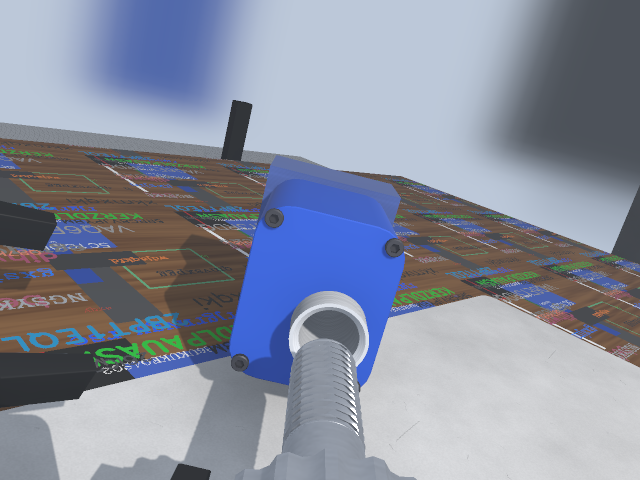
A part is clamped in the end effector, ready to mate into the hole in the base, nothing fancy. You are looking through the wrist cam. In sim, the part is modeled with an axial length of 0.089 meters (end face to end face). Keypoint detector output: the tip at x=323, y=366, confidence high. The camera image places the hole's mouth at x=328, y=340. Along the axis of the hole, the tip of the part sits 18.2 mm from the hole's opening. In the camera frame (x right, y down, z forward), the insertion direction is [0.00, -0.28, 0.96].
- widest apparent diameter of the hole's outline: 61 px
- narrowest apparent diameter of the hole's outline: 56 px
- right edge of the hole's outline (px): x=359, y=340
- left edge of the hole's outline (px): x=298, y=341
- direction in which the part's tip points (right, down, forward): [0.01, -0.28, 0.96]
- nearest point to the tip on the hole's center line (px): x=329, y=367
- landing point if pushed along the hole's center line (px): x=323, y=339
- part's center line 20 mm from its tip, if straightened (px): x=324, y=402

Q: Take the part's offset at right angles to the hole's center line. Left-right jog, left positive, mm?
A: -1.9 mm

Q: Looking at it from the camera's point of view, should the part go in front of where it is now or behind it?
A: behind

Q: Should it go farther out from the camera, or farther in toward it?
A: Farther out from the camera, 0.6 mm.

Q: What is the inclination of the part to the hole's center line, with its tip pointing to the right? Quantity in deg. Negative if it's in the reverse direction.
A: 0
